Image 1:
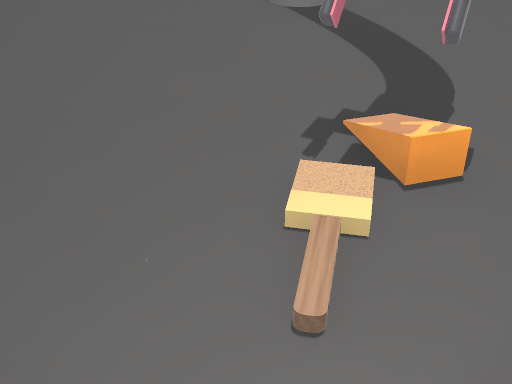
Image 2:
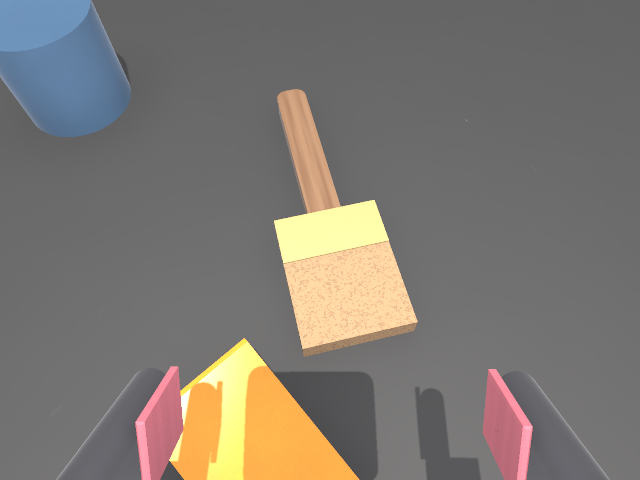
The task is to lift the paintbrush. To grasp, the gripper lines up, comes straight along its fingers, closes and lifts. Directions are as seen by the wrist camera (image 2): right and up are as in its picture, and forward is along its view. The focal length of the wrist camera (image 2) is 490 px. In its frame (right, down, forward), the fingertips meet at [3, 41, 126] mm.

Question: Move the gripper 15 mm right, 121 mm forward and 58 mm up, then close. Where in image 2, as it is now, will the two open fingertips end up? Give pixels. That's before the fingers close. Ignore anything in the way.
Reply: [279, 205] and [433, 205]

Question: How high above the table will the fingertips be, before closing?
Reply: 25 mm

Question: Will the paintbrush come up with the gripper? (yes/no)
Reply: no

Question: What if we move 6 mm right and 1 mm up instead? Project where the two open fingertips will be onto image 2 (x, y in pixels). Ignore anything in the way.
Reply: [204, 392] and [508, 395]

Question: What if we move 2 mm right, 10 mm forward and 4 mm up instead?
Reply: [197, 373] and [479, 376]

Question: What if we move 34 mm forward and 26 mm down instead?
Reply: [210, 444] and [449, 447]

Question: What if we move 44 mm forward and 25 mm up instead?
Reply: [217, 285] and [442, 285]

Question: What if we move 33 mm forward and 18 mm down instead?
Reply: [210, 420] and [450, 422]

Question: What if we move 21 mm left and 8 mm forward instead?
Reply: [115, 388] and [398, 390]
